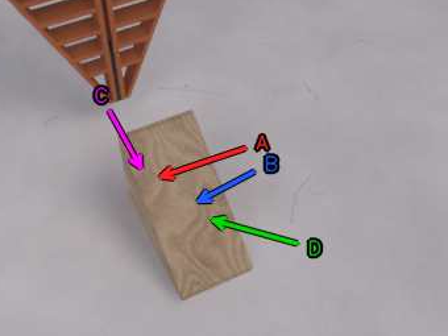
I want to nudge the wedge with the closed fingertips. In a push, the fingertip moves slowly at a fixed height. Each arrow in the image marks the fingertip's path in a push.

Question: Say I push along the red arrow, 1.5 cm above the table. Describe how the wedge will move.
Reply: It slides, and turns counterclockwise by about 50° (seen from above).
